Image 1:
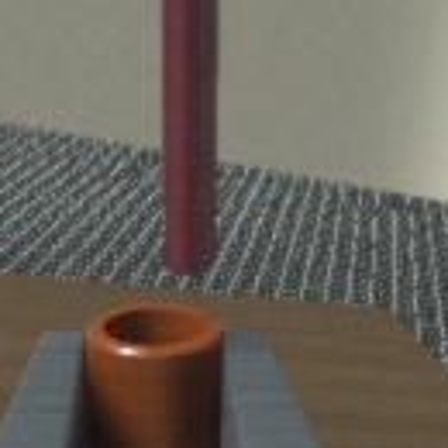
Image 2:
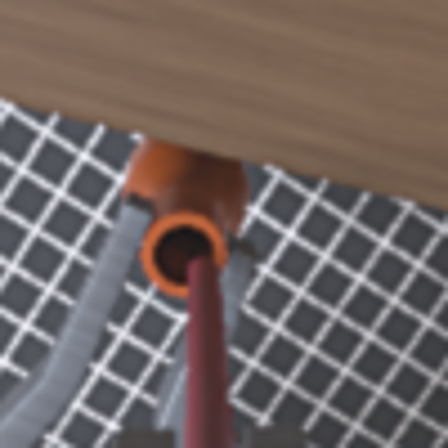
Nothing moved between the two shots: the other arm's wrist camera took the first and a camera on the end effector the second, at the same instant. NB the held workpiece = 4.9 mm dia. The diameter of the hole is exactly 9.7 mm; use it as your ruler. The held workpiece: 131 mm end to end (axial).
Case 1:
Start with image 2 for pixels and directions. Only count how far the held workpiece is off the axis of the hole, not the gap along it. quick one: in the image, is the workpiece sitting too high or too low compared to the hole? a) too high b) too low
b

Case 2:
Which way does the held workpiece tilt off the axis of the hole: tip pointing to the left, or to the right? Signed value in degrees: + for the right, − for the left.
0

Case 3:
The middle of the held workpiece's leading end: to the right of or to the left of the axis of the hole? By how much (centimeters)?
right, 0.29 cm

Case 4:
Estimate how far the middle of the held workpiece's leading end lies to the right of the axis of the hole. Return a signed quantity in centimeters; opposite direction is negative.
+0.29
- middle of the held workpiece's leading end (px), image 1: [189, 265]
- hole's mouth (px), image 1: [154, 326]
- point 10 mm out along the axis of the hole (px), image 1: [154, 224]
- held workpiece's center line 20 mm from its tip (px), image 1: [190, 47]
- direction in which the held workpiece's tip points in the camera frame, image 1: [0.01, 0.95, 0.31]
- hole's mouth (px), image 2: [184, 255]
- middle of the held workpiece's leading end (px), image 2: [204, 273]
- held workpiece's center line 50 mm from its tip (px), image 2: [206, 356]
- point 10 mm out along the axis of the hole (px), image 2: [184, 268]
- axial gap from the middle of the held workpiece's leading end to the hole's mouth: 0.61 cm
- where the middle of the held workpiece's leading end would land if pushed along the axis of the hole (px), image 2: [204, 265]
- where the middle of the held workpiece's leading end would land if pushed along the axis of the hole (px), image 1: [189, 326]
